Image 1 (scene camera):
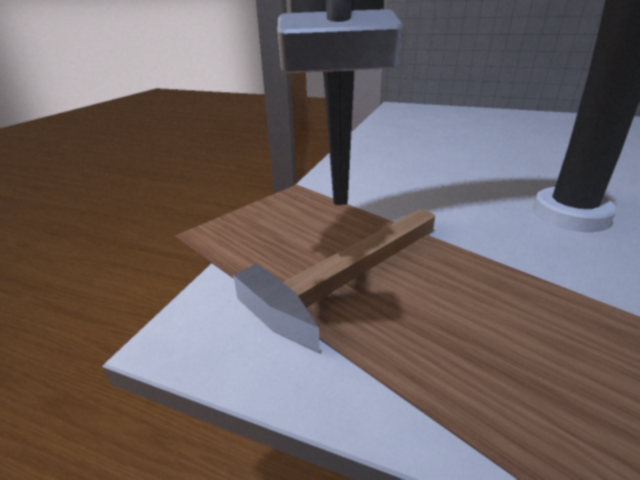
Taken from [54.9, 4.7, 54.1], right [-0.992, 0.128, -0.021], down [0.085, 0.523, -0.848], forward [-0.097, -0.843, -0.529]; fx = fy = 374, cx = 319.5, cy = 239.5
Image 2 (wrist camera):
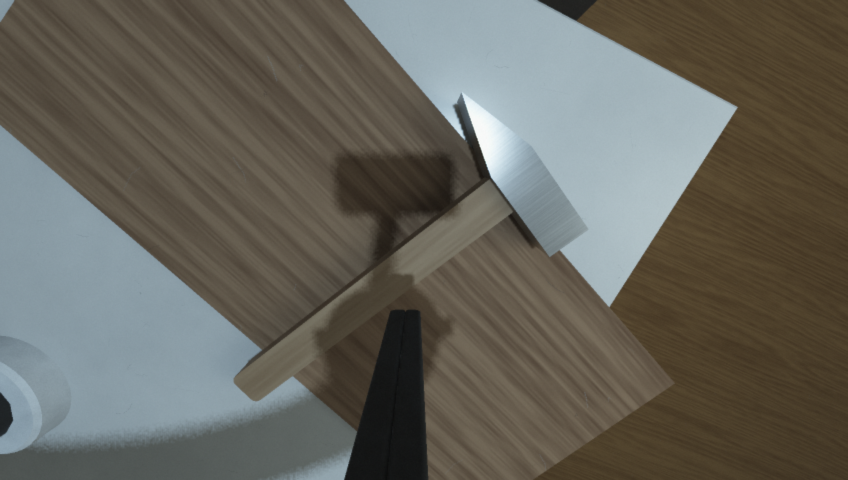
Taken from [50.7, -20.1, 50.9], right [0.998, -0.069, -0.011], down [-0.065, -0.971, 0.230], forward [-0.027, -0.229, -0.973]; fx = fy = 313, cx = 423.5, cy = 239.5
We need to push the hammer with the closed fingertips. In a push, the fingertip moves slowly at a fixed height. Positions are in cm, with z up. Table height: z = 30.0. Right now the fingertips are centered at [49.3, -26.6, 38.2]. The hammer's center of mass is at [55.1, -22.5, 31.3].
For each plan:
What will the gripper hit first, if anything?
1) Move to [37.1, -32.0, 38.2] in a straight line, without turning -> Nothing
